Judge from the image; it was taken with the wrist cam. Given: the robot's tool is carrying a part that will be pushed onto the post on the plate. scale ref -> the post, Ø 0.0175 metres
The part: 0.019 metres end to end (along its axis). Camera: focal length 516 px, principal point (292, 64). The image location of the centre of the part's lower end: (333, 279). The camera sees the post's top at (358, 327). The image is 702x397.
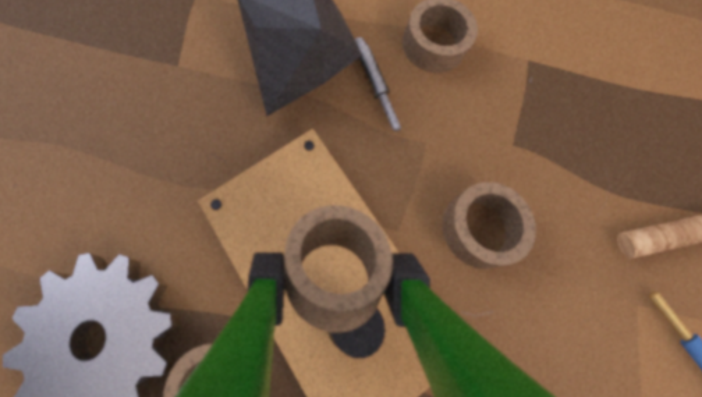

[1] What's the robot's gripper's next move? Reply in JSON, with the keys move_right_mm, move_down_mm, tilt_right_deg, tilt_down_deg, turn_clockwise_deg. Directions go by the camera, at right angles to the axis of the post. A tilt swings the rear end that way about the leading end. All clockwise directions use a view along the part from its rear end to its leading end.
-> {"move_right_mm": 8.2, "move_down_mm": 13.6, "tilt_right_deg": -1, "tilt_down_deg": 17, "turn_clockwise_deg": 0}
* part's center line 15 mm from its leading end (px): (337, 260)
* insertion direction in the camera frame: [0.01, 0.44, 0.90]
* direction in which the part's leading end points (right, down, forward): [-0.02, 0.68, 0.73]
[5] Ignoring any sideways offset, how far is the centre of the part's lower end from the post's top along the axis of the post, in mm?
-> Can't tell exactly when looking along the axis: probably 0 to 14 mm. A side view would help.
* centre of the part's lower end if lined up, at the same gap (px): (362, 328)
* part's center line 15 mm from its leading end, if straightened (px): (336, 276)
